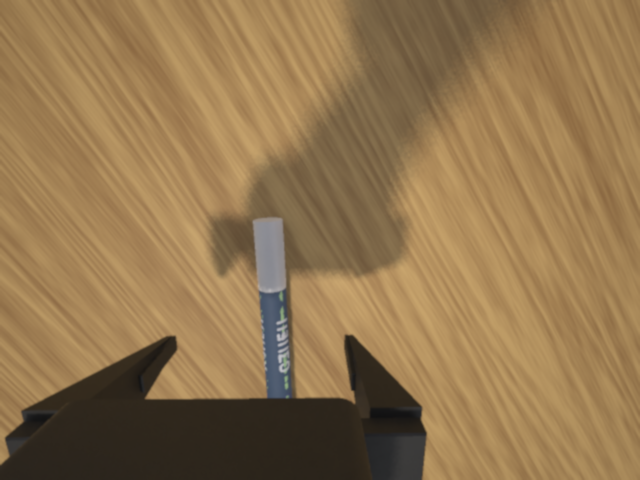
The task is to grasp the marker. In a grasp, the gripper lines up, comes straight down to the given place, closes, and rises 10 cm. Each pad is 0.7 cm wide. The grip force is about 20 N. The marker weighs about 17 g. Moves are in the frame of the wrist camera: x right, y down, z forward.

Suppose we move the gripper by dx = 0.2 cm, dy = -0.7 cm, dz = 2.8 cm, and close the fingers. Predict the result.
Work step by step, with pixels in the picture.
Open fingertips: (205, 312) and (344, 311)
Their height above the table: 2.0 cm
Way in: clear.
Between the pads: nothing. They close 0.4 cm short of it.
Answer: The fingers miss it, and close on air.

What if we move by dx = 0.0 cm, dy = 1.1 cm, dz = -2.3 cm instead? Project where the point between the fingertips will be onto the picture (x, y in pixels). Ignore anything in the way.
(249, 391)

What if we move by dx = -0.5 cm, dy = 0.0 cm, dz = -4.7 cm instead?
(212, 394)
